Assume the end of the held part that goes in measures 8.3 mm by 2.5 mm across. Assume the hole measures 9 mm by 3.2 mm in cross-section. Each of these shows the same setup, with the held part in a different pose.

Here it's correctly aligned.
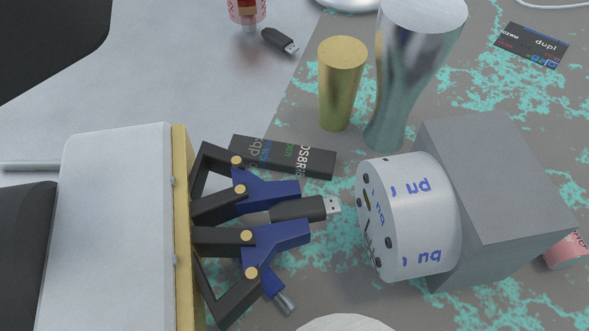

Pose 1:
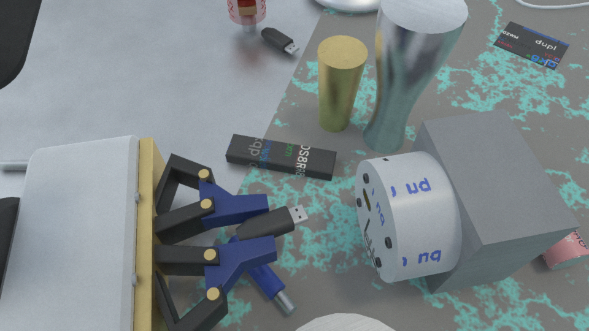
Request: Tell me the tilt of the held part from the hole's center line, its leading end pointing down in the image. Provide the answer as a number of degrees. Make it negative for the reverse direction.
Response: -10
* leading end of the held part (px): [305, 212]
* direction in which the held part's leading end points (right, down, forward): [0.92, -0.31, 0.22]

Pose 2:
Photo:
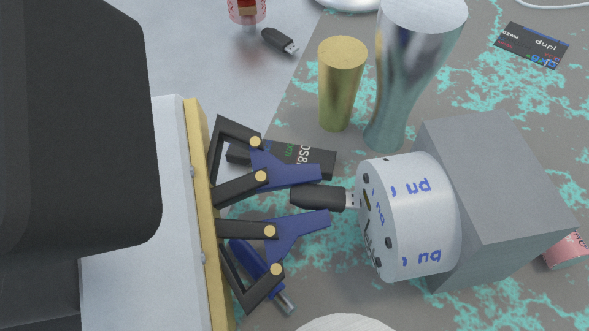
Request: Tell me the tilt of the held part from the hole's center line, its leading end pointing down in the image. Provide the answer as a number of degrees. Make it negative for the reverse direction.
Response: 15
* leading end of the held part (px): [359, 201]
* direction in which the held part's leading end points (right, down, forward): [0.99, 0.10, 0.11]

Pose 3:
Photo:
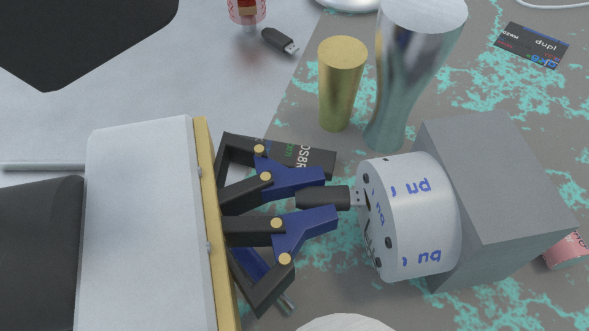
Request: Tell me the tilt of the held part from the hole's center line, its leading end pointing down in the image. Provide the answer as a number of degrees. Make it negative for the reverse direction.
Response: 8
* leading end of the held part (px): [365, 197]
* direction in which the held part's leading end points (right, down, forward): [1.00, -0.03, 0.01]

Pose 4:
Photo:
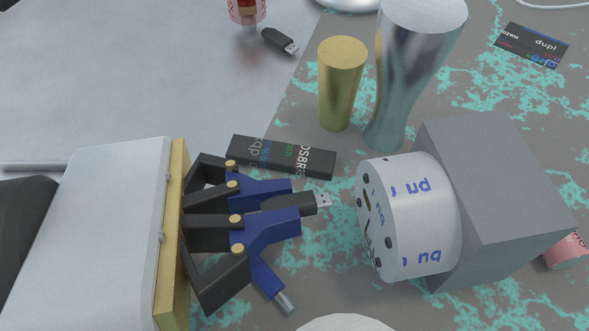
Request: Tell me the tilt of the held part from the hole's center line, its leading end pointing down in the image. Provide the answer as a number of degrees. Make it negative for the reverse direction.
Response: 0
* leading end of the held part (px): [330, 199]
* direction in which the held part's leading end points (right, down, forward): [0.98, -0.15, 0.12]

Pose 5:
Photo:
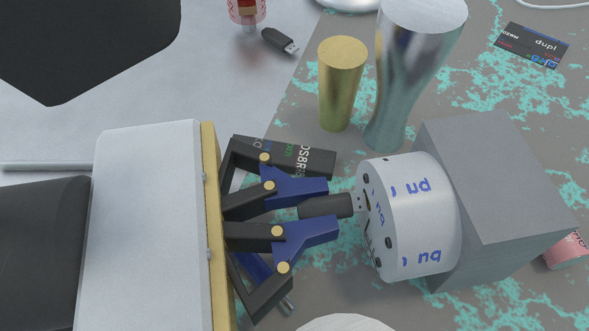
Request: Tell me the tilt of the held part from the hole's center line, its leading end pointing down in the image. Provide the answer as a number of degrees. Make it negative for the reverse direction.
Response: 1
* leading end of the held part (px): [365, 201]
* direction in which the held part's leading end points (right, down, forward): [0.98, -0.15, 0.10]

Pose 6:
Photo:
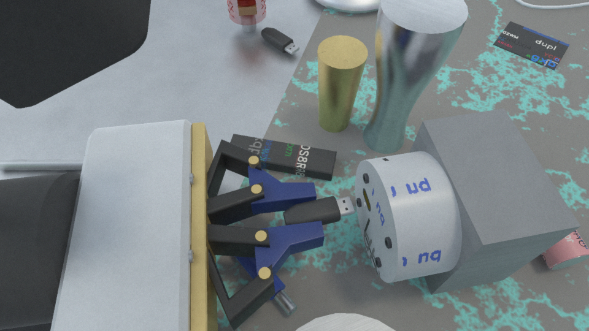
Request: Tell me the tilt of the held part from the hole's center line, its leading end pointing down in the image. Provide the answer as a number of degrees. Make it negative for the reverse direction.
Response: -3
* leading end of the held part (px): [352, 204]
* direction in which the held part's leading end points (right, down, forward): [0.97, -0.21, 0.14]

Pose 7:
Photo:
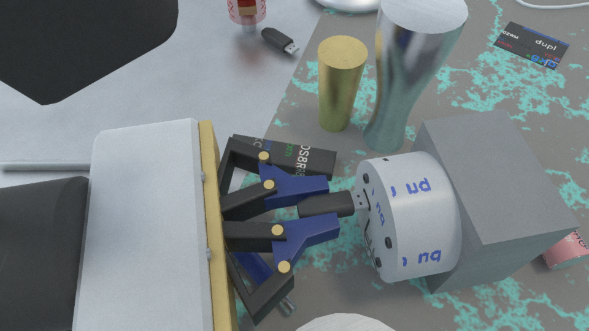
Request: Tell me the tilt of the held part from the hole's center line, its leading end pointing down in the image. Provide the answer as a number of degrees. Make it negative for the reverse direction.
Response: 0
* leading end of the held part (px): [366, 199]
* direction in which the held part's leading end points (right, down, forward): [0.98, -0.15, 0.11]
